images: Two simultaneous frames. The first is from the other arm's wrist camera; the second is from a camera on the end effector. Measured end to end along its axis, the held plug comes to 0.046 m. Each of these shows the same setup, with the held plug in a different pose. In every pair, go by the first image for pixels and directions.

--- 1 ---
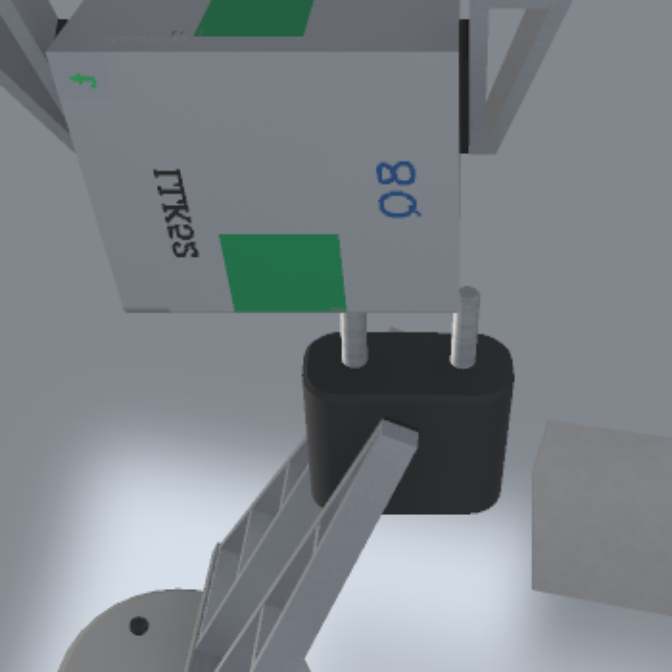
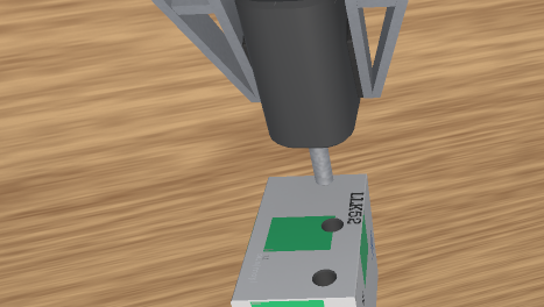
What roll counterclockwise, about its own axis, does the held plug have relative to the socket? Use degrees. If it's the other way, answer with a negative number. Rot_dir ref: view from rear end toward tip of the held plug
-3
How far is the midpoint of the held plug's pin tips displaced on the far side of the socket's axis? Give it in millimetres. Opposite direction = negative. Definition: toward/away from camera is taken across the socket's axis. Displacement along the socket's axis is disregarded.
-4
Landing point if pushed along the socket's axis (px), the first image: (408, 238)
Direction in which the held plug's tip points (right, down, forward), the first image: [0.05, -0.72, -0.69]

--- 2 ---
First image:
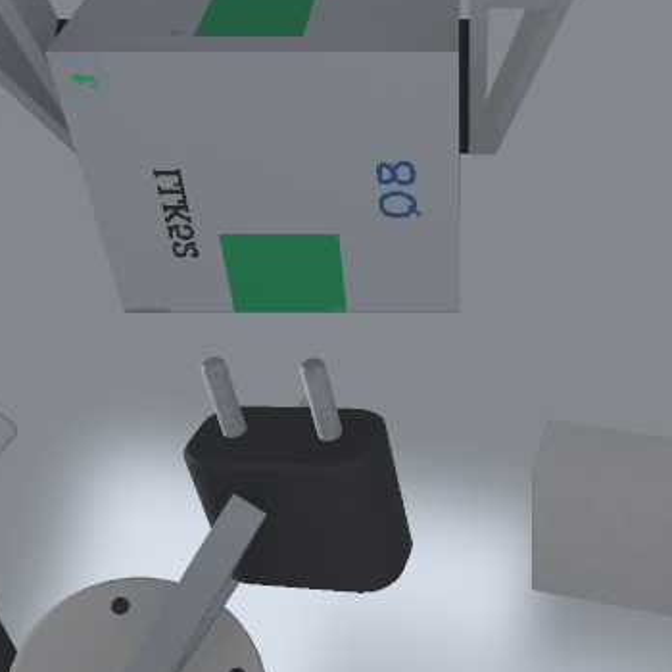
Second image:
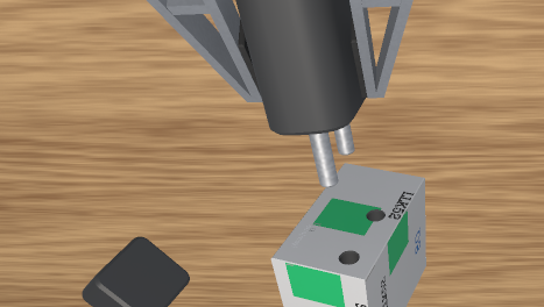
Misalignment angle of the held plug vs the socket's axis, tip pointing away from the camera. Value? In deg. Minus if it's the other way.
10
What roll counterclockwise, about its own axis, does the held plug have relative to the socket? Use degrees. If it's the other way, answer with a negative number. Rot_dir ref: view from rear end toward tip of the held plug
13
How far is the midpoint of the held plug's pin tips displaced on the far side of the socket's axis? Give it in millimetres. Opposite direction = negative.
-3
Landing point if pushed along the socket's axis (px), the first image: (239, 248)
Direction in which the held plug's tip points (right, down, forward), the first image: [-0.14, -0.81, -0.57]

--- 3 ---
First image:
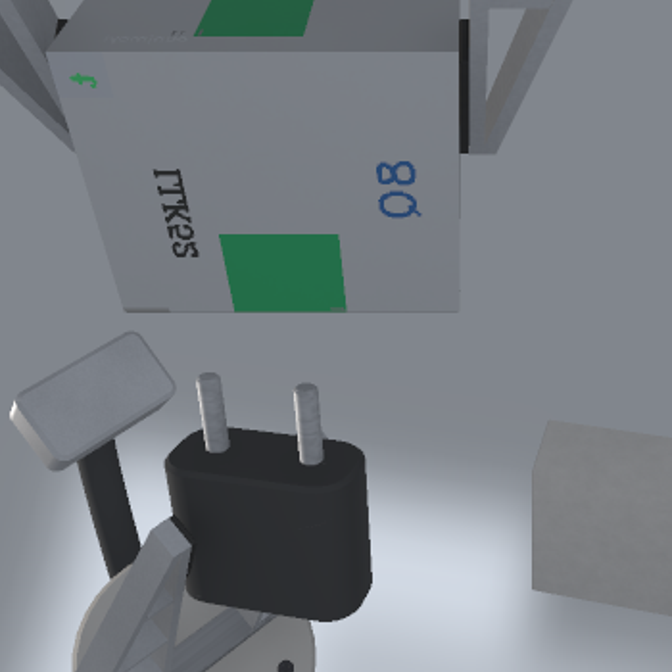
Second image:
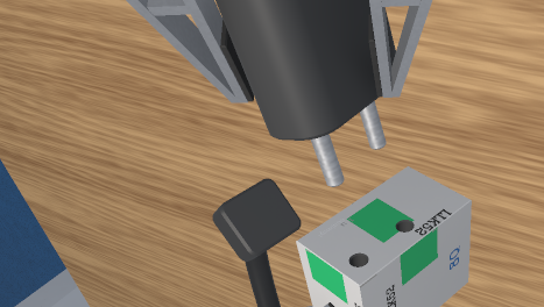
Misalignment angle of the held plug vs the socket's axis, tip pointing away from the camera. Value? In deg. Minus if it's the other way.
15
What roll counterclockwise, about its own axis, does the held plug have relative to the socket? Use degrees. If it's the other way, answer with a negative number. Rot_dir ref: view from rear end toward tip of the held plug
14
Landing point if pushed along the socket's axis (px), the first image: (227, 236)
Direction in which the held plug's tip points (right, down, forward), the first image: [0.00, -0.88, -0.48]

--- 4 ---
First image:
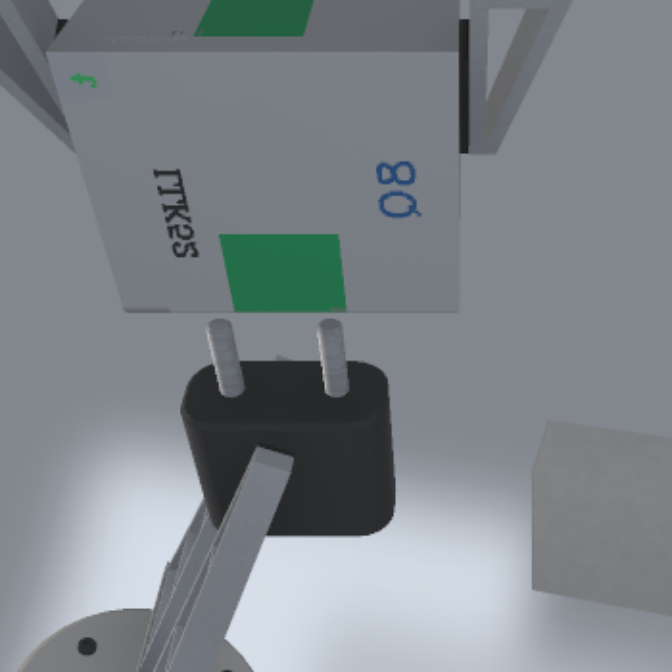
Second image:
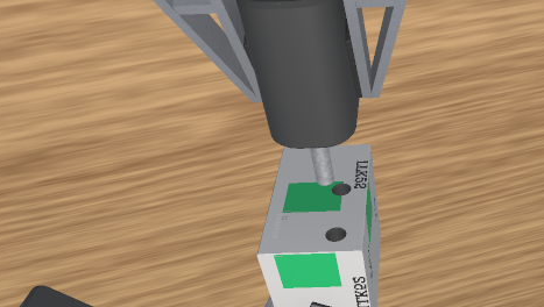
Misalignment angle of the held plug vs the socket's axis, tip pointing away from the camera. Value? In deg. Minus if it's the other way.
0
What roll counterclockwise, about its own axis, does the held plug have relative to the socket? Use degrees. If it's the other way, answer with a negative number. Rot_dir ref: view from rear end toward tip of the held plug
0
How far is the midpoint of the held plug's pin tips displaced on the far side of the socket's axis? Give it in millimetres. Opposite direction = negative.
0
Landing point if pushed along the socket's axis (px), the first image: (258, 236)
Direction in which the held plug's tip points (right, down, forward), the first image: [0.00, -0.72, -0.70]

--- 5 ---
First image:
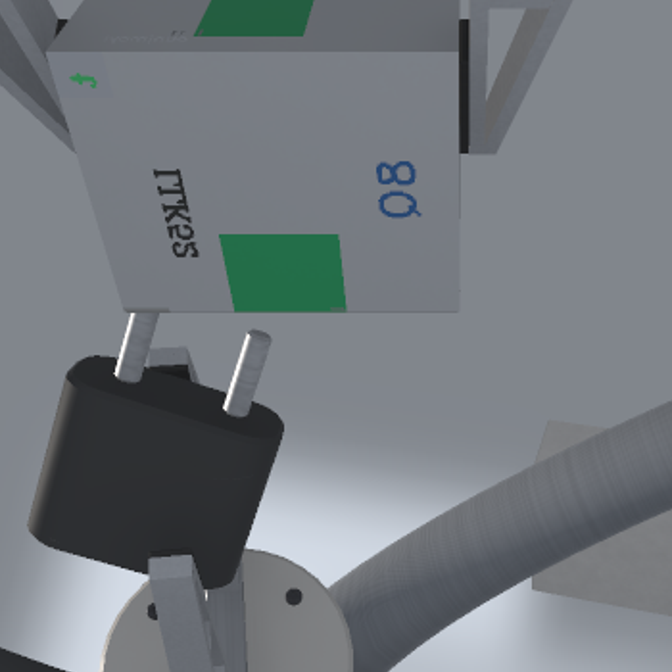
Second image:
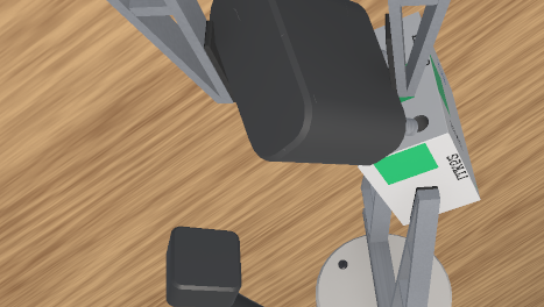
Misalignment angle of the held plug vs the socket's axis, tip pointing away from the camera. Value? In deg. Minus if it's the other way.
18
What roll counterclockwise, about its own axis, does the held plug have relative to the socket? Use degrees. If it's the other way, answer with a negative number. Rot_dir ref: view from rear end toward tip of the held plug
0
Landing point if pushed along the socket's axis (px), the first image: (188, 238)
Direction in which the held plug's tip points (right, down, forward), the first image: [0.36, -0.88, -0.30]

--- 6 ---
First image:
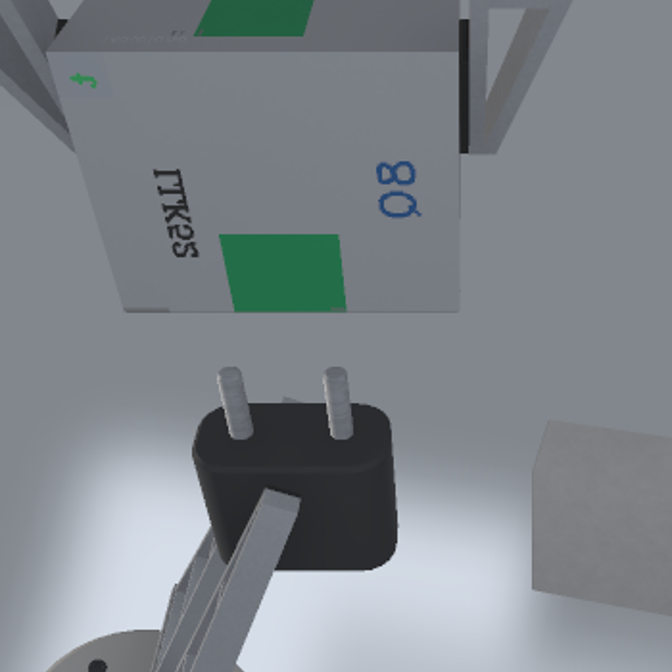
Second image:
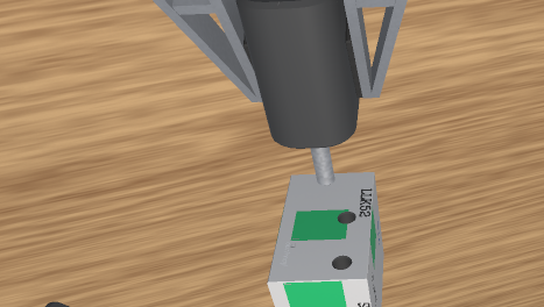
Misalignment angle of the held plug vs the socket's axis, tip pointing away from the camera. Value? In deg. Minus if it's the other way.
0
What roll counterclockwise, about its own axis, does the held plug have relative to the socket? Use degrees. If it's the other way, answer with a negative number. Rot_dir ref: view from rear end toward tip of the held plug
0
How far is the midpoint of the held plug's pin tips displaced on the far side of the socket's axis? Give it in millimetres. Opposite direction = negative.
0
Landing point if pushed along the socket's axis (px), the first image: (258, 236)
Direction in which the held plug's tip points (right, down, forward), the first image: [0.00, -0.72, -0.69]
